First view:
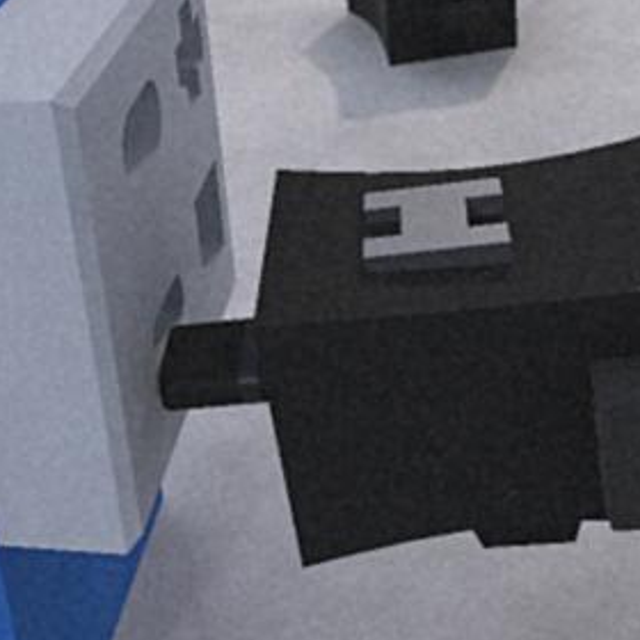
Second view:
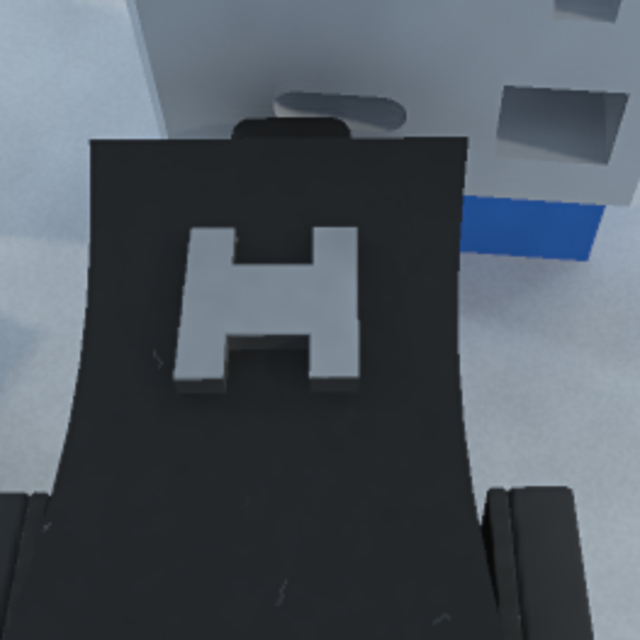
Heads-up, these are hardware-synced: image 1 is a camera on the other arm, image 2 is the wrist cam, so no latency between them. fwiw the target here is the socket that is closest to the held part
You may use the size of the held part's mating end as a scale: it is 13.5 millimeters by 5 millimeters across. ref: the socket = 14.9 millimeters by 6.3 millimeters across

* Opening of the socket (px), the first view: (168, 319)
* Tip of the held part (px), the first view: (168, 367)
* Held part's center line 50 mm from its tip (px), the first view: (621, 323)
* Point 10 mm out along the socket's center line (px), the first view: (252, 321)
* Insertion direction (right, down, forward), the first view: [-0.96, 0.01, 0.28]
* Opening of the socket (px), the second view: (339, 112)
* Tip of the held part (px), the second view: (291, 131)
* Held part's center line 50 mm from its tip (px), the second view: (272, 584)
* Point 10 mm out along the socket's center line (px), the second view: (330, 187)
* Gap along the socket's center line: 0.9 mm
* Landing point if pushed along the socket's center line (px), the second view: (292, 125)
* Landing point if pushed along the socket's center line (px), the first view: (161, 367)
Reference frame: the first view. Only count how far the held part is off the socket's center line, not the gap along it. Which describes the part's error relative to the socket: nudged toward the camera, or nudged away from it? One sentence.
It's nudged toward the camera.
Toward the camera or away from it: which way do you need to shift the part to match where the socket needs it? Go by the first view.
Away
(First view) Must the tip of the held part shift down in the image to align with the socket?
No
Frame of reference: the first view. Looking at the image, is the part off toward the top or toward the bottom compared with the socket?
It's off toward the bottom of the image.
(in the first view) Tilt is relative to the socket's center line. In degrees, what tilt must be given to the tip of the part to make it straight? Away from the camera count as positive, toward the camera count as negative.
+2°
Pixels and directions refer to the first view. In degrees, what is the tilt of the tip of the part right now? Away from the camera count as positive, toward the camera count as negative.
-2°
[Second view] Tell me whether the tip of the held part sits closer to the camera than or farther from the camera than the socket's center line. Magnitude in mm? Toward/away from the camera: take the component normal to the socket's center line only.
Farther, 3.7 mm
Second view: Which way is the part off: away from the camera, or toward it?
away
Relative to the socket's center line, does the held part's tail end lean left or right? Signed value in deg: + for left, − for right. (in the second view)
-5
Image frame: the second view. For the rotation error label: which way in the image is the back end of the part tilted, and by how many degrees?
Right, 5°
